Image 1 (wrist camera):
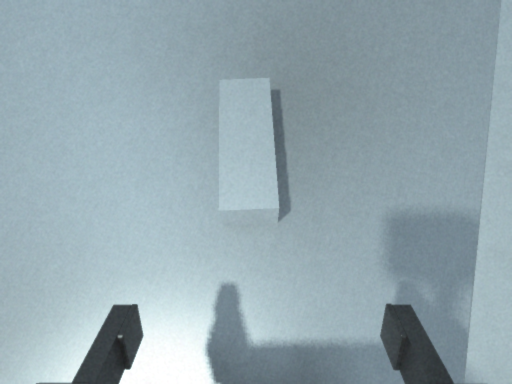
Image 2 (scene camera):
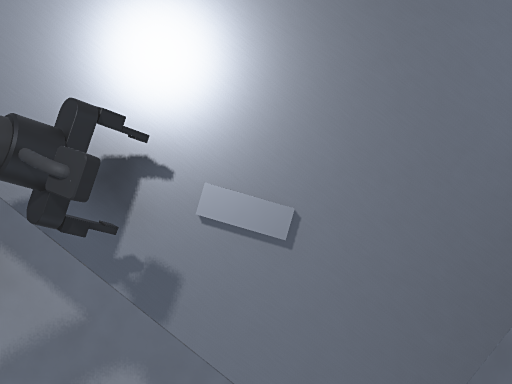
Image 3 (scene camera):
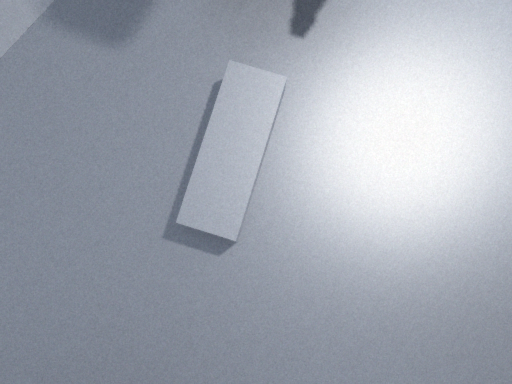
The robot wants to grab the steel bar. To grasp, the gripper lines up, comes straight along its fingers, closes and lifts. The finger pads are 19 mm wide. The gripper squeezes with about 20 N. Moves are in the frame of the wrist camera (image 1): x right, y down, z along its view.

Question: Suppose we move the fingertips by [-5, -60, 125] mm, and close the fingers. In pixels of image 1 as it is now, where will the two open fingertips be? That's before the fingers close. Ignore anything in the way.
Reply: [185, 186] and [318, 186]

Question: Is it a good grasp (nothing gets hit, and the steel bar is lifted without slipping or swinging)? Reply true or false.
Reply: false
